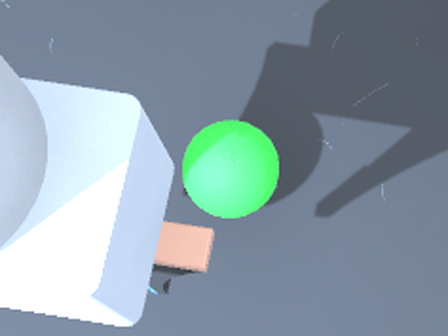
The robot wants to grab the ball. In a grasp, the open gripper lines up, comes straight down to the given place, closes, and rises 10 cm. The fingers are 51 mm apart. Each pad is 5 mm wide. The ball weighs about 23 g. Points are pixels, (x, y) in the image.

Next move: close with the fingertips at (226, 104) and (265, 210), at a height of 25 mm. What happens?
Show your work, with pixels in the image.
Way in: clear.
The fingers overlap it by 16 mm from their tips.
Width at the pads: 38 mm
Once gripped, the pads press on it about 20° from head-on.
Weight: about 23 g
Center of mass: (230, 168), 8 mm horizontally from the middle of where it's gripped
The pads can hold that.
Answer: It's held firmly, and lifts cleanly.
